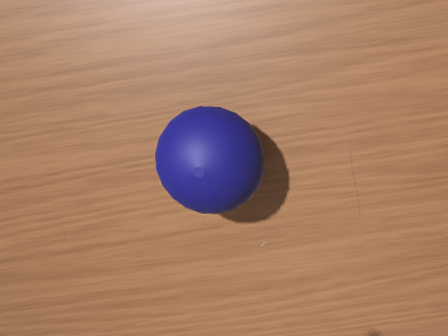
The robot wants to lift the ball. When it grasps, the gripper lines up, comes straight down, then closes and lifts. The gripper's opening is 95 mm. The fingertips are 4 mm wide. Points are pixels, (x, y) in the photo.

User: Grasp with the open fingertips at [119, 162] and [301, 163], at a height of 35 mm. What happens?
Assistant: It's held firmly, and lifts cleanly.
